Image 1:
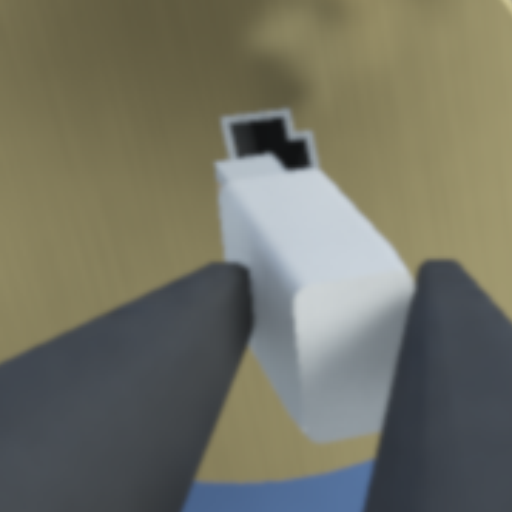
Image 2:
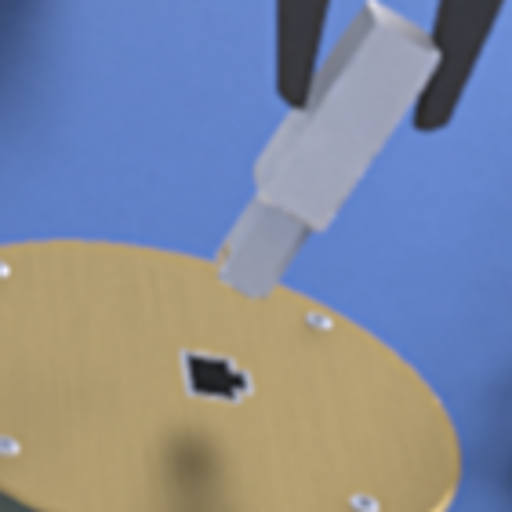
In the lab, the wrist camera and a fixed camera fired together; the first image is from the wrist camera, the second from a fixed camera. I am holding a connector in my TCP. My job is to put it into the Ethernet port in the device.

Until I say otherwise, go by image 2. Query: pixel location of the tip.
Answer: (234, 277)
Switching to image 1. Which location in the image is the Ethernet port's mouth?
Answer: (265, 161)
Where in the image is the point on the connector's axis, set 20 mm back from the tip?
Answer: (288, 260)
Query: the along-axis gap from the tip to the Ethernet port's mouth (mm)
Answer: 16.9
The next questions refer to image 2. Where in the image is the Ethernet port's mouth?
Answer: (210, 376)
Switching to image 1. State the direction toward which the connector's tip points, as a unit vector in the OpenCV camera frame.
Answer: [-0.36, -0.32, 0.87]
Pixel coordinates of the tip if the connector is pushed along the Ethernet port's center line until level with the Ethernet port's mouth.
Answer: (261, 142)
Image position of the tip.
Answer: (247, 205)
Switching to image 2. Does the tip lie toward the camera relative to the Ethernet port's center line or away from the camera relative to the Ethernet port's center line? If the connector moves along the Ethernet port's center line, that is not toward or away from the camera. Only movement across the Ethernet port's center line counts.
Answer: Away
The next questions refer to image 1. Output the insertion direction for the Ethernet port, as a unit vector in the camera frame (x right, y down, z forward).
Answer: [-0.04, -0.50, 0.87]
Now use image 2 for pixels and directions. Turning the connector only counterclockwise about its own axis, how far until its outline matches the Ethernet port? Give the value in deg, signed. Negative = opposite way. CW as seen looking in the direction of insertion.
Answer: 6.5
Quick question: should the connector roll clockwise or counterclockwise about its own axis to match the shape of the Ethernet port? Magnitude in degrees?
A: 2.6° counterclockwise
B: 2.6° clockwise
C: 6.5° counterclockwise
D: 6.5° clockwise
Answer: C
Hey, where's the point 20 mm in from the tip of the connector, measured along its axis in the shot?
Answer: (304, 174)
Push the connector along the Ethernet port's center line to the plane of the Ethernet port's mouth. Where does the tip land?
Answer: (208, 367)
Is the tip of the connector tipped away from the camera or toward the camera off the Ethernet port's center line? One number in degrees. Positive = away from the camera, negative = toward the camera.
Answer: -11.6
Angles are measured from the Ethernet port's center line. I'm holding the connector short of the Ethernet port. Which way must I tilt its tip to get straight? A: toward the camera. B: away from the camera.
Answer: B
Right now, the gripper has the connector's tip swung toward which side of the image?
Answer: Left
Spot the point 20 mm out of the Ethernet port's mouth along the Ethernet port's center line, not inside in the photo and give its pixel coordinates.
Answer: (240, 269)
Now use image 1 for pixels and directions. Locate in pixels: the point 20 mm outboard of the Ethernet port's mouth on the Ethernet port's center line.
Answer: (250, 238)
